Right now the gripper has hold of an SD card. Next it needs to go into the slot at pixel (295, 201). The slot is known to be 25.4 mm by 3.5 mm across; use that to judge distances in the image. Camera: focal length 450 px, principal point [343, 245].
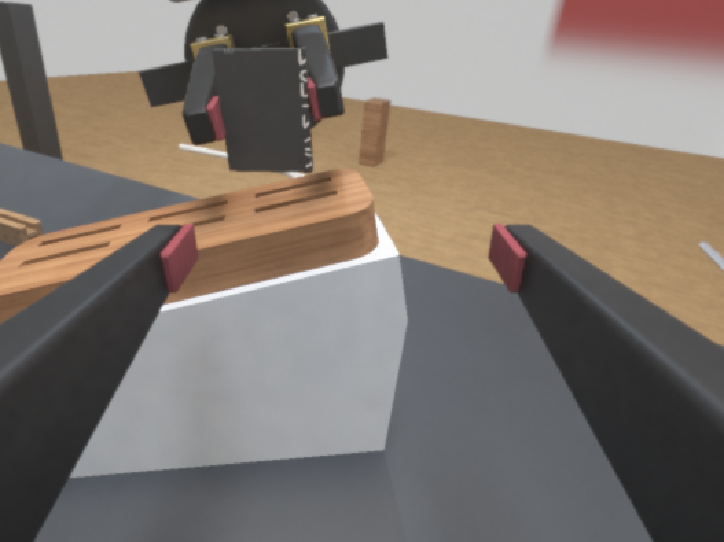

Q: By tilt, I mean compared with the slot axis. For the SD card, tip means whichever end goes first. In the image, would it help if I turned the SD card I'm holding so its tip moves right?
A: Yes

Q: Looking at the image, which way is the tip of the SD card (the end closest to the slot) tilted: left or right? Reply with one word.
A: left

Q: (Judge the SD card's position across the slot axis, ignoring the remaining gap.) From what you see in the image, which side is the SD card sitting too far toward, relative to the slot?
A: The left

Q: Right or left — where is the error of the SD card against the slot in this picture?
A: Left

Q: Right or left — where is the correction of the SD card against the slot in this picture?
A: Right

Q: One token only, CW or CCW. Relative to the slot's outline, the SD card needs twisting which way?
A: CCW

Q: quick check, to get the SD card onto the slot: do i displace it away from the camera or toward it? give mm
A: away from the camera, 2 mm

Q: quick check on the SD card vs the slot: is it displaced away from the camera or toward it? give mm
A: toward the camera, 2 mm

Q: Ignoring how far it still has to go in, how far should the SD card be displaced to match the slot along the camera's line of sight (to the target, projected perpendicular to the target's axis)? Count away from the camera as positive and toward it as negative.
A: +2 mm

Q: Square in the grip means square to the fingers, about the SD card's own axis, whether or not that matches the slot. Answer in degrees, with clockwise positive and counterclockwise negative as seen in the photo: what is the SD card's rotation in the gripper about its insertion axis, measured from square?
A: +16°

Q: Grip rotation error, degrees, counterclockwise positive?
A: -16°
